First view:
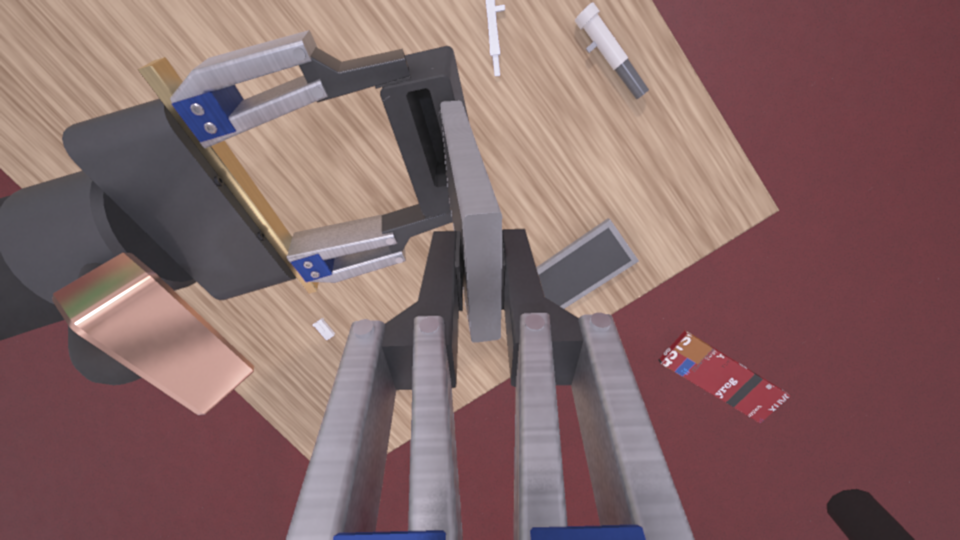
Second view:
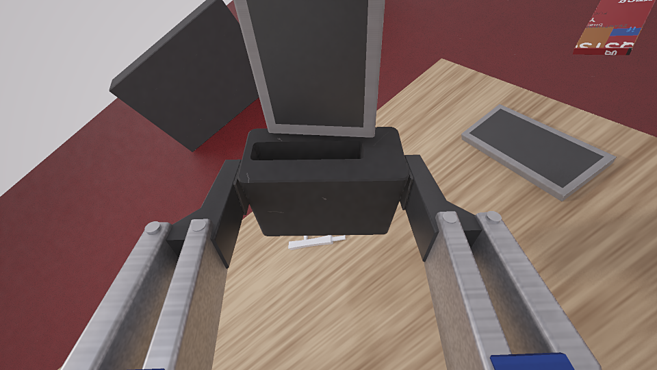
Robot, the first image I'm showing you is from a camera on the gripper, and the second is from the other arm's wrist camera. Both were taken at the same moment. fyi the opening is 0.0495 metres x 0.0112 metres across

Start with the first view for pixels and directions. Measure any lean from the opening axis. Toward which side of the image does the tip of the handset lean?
Left

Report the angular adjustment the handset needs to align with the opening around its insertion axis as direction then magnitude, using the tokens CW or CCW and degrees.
CCW 10

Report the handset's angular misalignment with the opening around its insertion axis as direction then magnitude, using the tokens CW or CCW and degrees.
CW 10

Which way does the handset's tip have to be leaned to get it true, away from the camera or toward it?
Toward

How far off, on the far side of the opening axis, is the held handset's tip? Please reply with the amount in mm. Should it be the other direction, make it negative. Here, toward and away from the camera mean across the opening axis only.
2.2

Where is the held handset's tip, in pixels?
(454, 153)

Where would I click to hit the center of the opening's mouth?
(432, 142)

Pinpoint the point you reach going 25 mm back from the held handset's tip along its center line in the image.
(459, 175)

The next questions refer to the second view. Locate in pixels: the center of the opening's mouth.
(307, 150)

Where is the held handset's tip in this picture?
(321, 128)

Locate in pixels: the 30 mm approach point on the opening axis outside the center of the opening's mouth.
(301, 89)

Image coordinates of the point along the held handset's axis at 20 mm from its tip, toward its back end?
(317, 86)

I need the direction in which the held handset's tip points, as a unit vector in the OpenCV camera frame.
[0.06, 0.70, 0.71]

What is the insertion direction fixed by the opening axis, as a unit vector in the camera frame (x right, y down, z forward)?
[0.01, 0.60, 0.80]

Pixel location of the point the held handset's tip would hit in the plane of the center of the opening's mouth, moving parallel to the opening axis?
(321, 134)

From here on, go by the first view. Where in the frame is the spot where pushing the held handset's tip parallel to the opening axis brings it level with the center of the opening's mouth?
(455, 150)

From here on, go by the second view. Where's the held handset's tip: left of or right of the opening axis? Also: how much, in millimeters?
6.8 mm right
